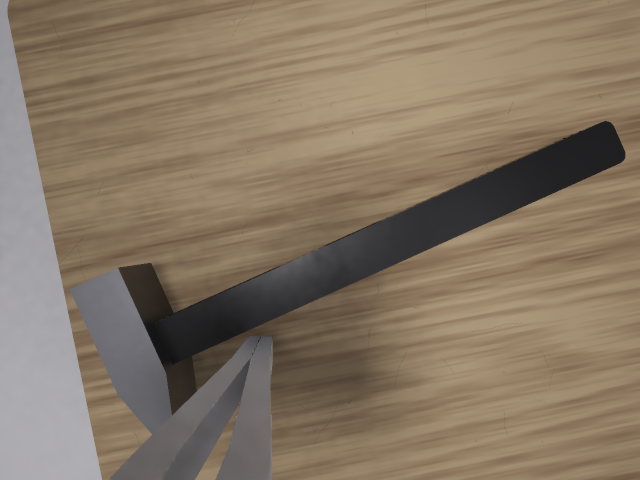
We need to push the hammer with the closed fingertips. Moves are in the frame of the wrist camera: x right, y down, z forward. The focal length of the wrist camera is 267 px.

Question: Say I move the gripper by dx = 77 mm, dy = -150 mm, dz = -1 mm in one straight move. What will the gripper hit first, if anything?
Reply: The hammer

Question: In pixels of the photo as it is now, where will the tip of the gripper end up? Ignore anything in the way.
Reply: [416, 44]

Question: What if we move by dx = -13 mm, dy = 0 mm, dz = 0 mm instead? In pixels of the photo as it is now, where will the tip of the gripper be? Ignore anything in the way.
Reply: [233, 347]

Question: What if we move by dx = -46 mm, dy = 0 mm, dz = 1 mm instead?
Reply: [170, 346]

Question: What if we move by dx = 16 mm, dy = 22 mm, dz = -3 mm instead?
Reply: [292, 395]
